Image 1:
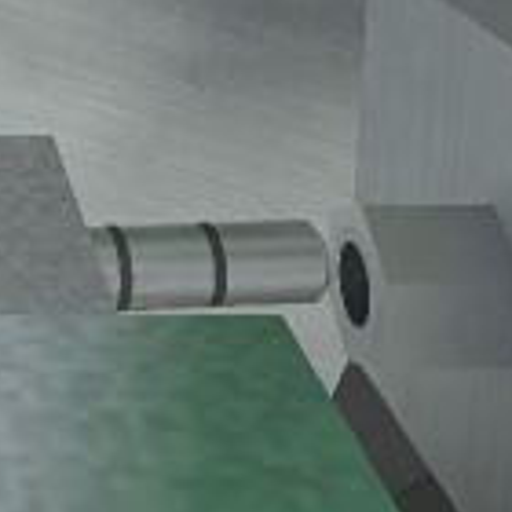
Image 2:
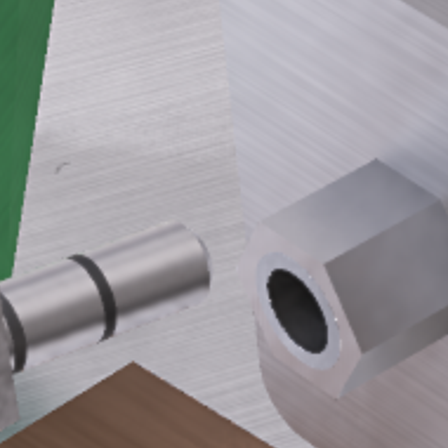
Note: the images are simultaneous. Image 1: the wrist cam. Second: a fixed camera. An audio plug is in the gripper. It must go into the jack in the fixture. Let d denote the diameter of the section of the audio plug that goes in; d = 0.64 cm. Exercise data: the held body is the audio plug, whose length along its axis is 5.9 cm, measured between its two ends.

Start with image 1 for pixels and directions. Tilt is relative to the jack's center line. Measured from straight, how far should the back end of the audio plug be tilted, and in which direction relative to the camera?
8°, away from the camera
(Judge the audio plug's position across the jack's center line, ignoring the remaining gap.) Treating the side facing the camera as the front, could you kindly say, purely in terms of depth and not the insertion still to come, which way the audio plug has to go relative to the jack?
Toward the back
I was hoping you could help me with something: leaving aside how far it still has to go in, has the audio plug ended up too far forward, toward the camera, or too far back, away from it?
forward
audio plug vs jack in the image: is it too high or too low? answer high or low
high
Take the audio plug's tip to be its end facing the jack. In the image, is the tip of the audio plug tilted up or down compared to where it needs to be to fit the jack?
up
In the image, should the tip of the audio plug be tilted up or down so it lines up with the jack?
down
